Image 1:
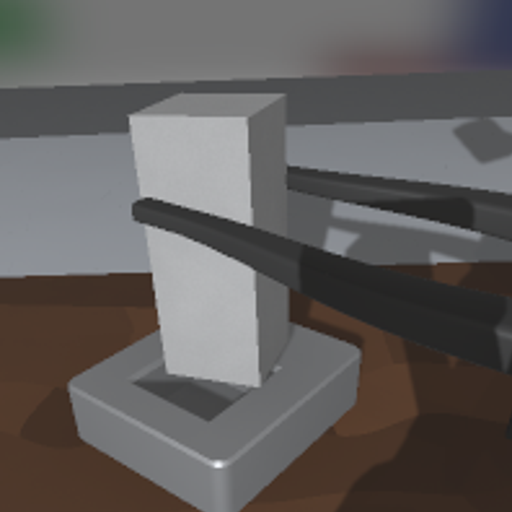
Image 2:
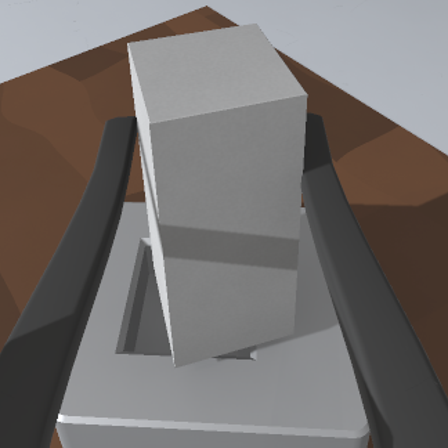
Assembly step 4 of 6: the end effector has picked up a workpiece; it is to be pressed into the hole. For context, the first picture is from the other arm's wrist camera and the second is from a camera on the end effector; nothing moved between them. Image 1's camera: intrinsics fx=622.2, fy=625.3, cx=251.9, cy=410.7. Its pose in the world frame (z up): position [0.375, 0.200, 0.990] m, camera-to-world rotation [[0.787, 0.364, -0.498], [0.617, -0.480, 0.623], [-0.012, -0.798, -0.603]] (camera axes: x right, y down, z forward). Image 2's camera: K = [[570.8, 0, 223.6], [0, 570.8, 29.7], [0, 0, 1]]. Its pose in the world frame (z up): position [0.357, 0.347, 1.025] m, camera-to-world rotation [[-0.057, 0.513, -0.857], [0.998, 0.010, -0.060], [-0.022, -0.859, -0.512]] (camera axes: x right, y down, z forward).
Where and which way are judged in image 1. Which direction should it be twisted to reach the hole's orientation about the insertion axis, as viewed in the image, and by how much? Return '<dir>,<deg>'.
clockwise,19.1

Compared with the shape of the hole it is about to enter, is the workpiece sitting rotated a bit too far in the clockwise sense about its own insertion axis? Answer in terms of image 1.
No

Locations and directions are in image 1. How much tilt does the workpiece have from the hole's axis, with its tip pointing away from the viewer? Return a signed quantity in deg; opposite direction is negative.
-1.5

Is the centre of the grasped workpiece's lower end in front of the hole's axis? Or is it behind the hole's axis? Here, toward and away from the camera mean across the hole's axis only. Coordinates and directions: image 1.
behind

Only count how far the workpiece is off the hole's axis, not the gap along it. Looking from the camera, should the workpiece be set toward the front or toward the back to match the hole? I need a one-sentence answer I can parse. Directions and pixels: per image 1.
It should be set toward the front.

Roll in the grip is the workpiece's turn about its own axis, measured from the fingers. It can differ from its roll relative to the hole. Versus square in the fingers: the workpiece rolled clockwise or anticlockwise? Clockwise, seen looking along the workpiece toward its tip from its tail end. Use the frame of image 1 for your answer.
anticlockwise
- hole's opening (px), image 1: [204, 373]
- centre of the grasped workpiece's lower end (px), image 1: [230, 355]
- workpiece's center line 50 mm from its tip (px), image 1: [218, 208]
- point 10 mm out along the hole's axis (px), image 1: [202, 348]
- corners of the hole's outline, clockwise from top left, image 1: [131, 379], [200, 337], [275, 367], [208, 417]
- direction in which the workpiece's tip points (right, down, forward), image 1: [0.05, 0.81, 0.58]
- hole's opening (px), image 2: [192, 292]
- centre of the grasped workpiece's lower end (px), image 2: [219, 298]
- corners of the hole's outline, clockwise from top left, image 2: [144, 241], [251, 245], [250, 353], [122, 347]
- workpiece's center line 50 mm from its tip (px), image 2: [214, 163]
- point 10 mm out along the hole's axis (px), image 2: [190, 270]
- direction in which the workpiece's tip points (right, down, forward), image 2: [0.02, 0.88, 0.48]
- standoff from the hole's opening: 5 mm
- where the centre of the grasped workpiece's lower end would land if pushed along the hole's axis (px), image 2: [219, 308]
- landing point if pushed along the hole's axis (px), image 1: [230, 367]

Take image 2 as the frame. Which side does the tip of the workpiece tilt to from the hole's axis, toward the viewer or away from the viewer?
toward

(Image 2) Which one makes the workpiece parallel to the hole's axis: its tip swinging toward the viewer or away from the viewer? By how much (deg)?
away, 2.4°
